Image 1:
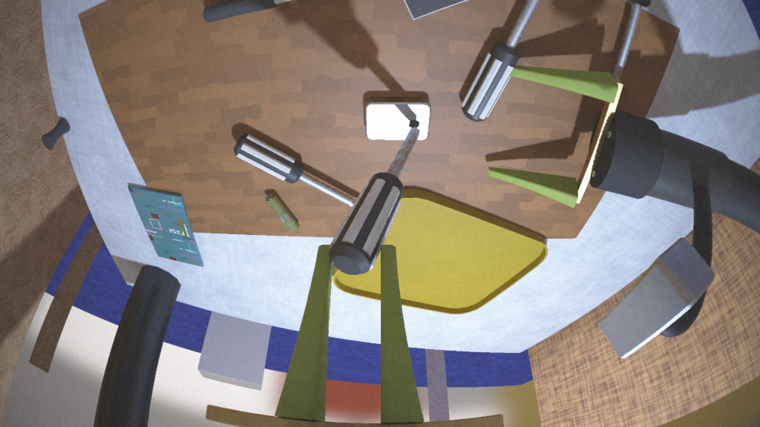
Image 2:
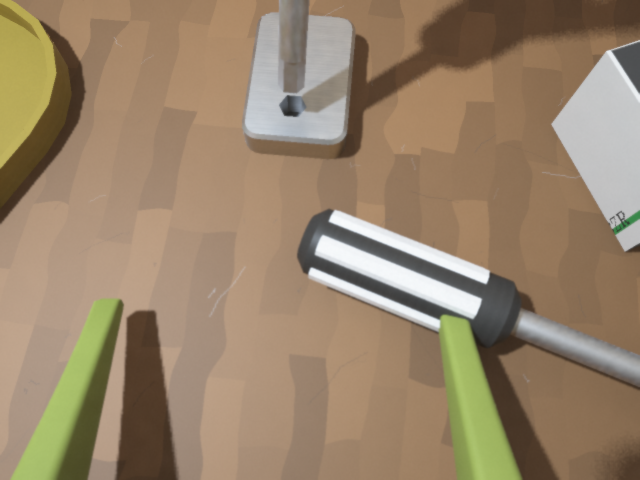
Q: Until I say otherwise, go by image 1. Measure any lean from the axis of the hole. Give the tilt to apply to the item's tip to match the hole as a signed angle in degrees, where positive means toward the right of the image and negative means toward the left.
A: -18°
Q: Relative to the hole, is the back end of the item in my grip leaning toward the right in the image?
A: No
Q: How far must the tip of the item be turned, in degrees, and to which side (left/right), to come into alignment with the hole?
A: 18 degrees, left
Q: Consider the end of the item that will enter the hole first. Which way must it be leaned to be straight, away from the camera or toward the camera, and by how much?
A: Toward the camera, 6°
